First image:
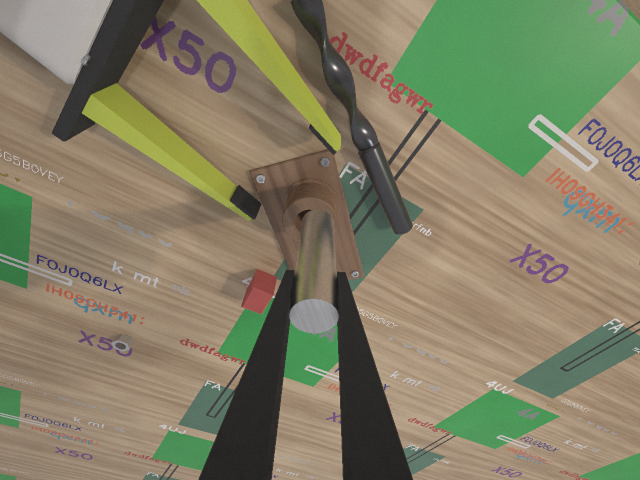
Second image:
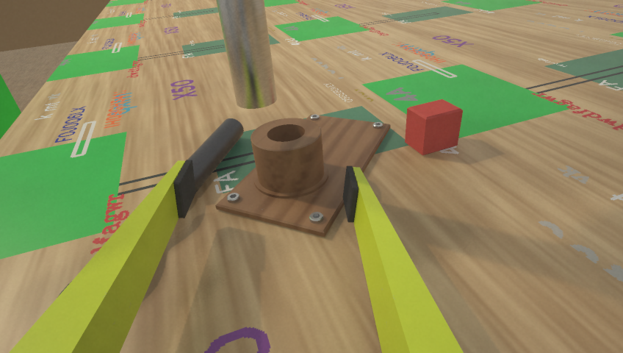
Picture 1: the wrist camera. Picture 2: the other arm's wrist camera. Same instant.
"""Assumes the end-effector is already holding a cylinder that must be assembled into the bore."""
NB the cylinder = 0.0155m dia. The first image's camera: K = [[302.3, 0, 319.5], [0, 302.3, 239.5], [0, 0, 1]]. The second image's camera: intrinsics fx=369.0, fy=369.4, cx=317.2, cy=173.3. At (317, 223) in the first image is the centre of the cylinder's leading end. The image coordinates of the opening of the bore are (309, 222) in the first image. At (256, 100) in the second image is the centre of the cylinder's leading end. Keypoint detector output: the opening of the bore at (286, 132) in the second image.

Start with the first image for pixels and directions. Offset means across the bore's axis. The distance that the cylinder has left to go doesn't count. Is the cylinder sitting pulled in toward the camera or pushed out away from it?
Pulled in toward the camera, 9.0 mm.
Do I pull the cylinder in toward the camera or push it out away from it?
Push it out away from the camera, 9.0 mm.
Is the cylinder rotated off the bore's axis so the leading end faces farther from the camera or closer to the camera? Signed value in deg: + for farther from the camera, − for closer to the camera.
0
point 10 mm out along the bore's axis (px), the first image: (308, 232)
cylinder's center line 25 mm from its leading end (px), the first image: (316, 254)
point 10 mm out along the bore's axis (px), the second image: (283, 110)
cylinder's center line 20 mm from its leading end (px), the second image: (248, 47)
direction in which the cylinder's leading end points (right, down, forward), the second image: [0.07, 0.84, 0.55]
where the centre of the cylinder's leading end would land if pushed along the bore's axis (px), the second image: (263, 138)
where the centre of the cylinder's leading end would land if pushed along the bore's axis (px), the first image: (318, 208)
